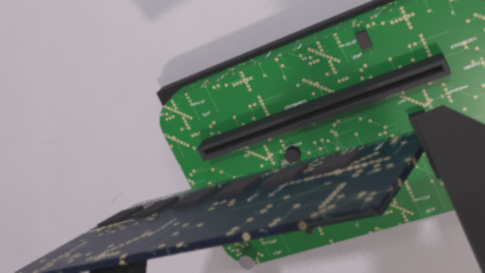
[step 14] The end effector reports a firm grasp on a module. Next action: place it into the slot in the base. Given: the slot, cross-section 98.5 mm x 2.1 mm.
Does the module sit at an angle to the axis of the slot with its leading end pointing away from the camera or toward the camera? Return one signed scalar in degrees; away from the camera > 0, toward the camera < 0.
6.2
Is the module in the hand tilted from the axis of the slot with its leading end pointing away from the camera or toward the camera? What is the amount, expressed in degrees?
6.2° away
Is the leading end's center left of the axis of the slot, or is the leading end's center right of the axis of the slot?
left
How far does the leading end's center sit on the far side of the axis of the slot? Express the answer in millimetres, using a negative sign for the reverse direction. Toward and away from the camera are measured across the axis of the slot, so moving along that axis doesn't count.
-5.7
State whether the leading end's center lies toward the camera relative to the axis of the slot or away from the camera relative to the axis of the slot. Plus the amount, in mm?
5.7 mm toward
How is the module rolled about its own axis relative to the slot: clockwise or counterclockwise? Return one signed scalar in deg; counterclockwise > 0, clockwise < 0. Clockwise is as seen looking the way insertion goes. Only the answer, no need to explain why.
-0.4
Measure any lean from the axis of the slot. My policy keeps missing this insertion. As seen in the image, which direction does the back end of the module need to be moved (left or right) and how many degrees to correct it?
Right, 17.9 degrees
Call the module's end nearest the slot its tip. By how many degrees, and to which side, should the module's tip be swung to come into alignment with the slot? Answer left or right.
17.9 degrees, left
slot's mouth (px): x=314, y=114
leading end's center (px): x=264, y=172
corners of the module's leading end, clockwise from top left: x=143, y=201, x=424, y=128, x=427, y=134, x=144, y=206
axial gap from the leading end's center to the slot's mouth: 52.0 mm
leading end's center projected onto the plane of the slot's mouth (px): x=297, y=92
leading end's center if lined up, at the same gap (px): x=288, y=202
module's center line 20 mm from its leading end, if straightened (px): x=245, y=221
